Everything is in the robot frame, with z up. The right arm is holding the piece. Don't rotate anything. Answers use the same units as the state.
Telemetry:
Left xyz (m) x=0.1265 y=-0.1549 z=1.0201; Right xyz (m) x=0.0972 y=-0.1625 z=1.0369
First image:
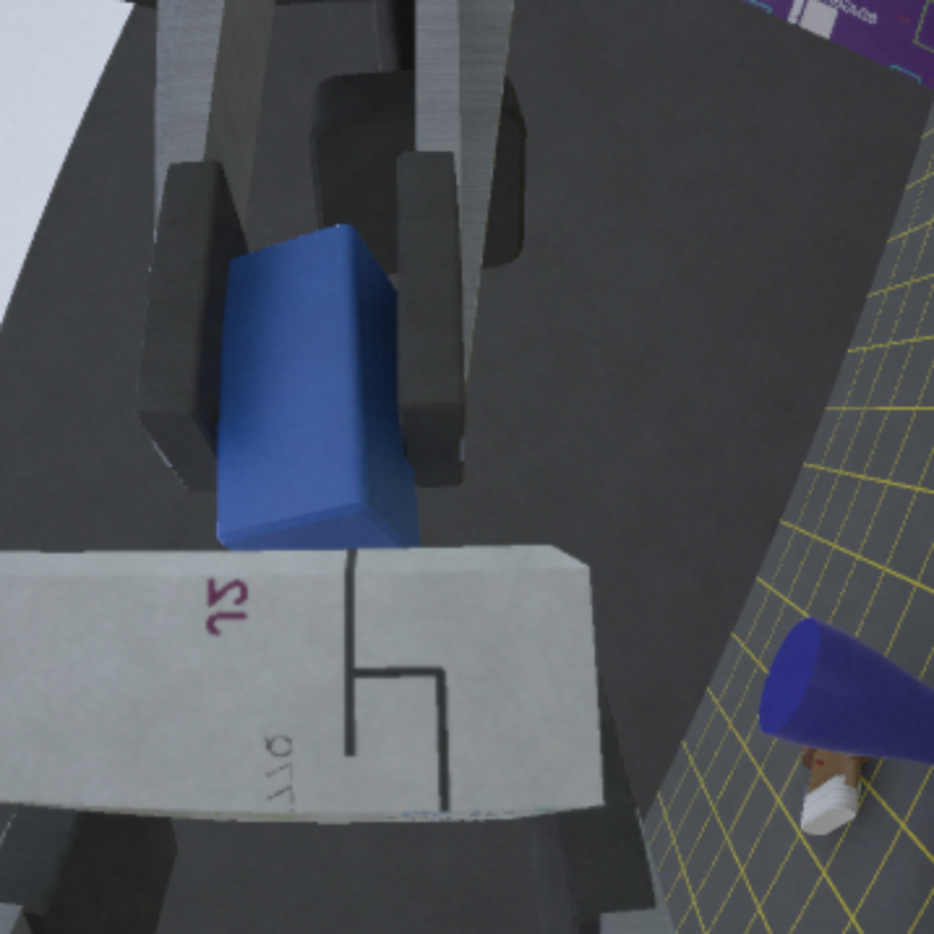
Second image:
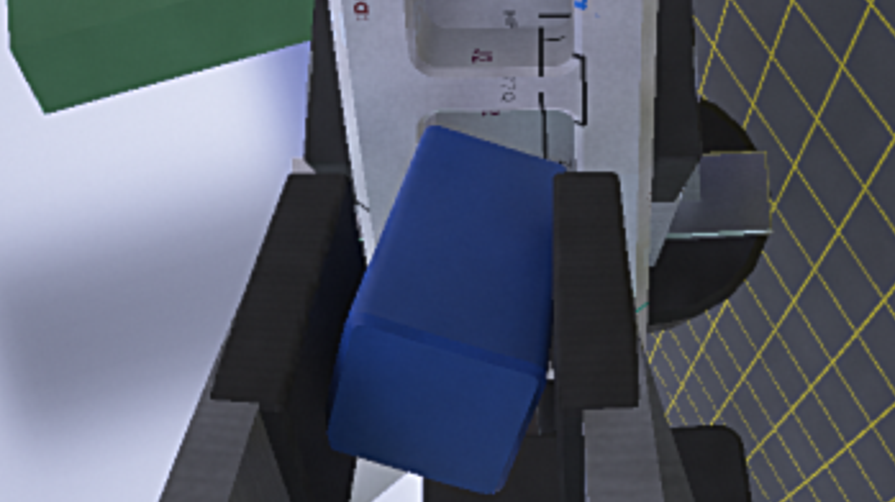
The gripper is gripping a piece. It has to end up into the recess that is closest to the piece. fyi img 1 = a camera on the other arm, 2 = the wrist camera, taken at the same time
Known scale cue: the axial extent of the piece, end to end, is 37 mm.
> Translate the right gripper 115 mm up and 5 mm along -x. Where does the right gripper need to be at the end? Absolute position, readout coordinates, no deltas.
x=0.0922 y=-0.1625 z=1.1519
